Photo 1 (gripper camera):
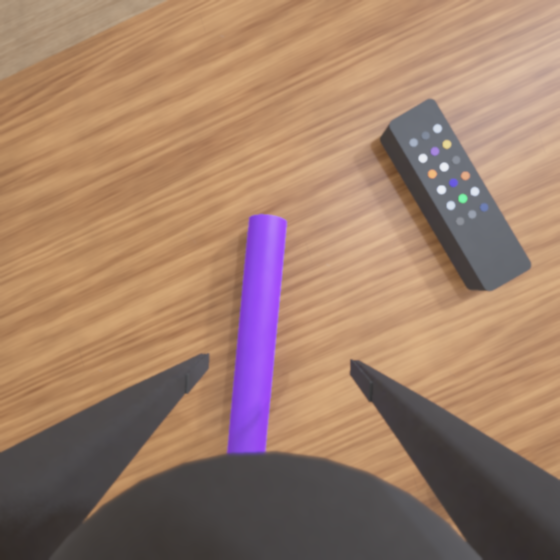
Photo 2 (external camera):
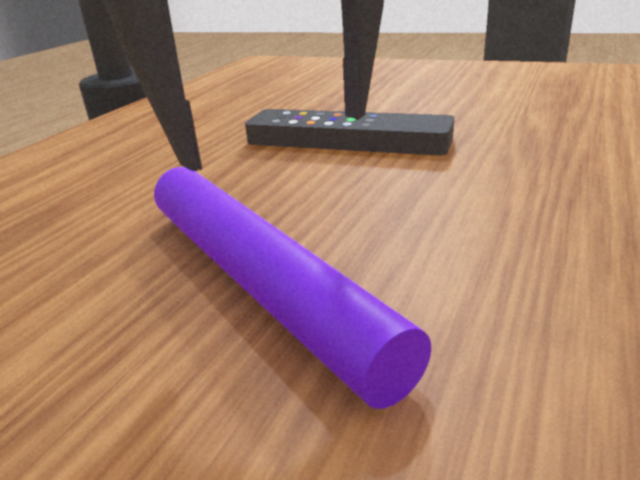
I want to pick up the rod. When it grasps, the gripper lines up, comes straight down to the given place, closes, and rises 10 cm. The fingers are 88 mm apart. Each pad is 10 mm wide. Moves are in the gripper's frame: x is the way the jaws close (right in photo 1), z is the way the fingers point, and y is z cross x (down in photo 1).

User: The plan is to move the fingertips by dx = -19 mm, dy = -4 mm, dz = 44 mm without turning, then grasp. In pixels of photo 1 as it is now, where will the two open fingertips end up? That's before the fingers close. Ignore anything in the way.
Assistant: (205, 335) and (310, 339)

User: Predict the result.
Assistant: It slips out of the fingers as they lift.
